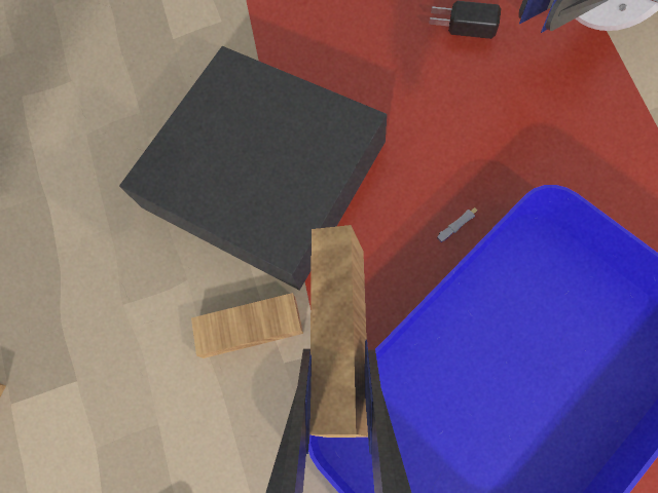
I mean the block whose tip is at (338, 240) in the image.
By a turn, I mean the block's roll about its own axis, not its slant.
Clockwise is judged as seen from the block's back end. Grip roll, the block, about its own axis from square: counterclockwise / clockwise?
Counterclockwise
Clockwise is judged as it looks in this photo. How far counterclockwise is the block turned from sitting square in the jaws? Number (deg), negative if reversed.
+13
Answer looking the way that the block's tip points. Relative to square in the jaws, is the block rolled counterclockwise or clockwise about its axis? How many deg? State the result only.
Counterclockwise, 13°
